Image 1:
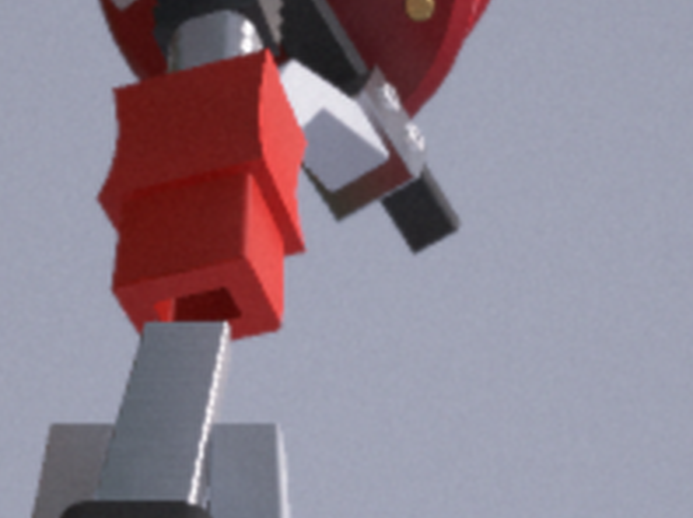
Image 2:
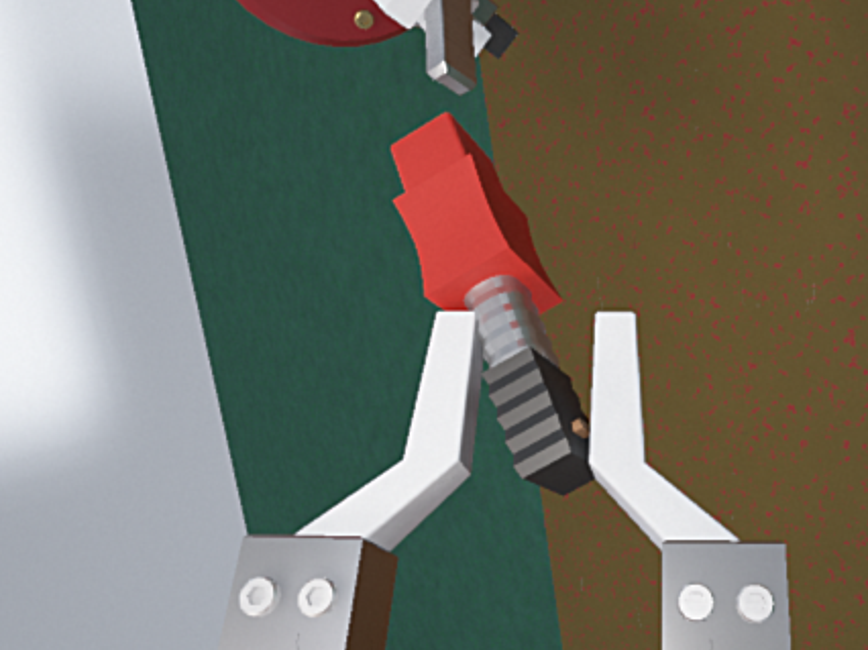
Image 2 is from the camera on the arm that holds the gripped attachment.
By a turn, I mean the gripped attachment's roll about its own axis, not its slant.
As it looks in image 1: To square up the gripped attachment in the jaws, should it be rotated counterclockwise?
Yes

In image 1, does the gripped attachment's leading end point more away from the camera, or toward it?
Toward

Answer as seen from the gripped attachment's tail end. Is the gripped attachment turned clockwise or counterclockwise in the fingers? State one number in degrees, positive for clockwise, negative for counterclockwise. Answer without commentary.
-18.8

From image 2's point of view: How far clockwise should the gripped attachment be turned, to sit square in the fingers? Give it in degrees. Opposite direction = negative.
+18.8

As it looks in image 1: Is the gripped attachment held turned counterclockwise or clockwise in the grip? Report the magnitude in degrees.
Clockwise, 18.8°
